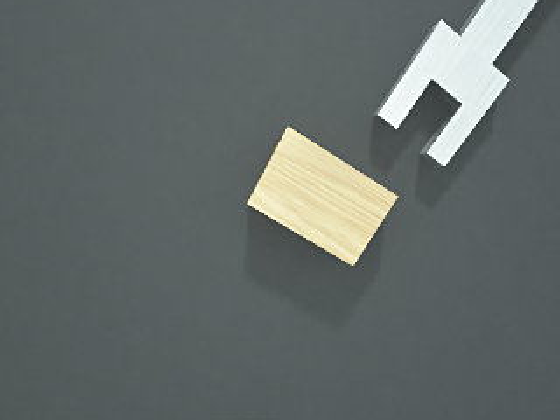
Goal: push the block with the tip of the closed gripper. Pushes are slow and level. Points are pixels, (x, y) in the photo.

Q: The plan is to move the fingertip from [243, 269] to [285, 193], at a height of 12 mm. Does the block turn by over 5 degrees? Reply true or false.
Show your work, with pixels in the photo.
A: In the photo, it goes mostly up.
The center of mass is at [319, 198].
The push's line passes left of the center of mass.
Pushing up, left of the center of mass, turns it clockwise.
Answer: true
